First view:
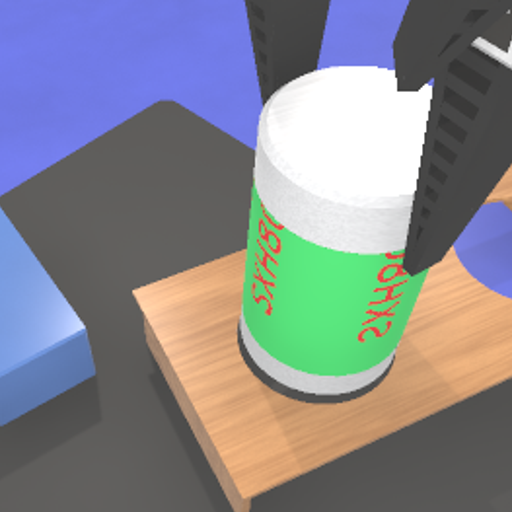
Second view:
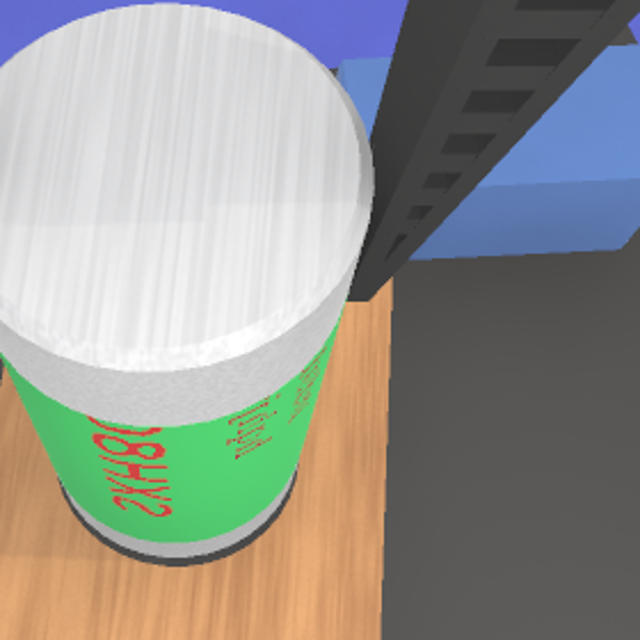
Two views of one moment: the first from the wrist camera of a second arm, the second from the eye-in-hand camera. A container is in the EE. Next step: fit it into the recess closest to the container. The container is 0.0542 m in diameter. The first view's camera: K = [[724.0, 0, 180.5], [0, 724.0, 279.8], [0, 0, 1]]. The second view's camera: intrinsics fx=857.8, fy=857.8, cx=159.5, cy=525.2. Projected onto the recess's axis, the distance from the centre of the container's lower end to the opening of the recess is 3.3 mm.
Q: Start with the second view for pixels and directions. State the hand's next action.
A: It's lined up and straight, so push it straight in.
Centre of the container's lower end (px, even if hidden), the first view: (317, 329)
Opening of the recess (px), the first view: (315, 335)
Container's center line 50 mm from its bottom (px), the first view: (340, 234)
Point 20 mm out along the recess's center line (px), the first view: (322, 300)
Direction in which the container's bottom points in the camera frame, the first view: [0.01, 0.62, 0.79]
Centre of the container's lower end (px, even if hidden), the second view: (176, 442)
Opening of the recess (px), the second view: (176, 447)
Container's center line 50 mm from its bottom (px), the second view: (167, 331)
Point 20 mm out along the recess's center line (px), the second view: (176, 411)
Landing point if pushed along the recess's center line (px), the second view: (176, 448)
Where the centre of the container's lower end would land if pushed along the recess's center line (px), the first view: (316, 334)
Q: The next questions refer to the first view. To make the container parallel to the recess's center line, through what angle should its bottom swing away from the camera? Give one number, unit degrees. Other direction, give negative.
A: -1
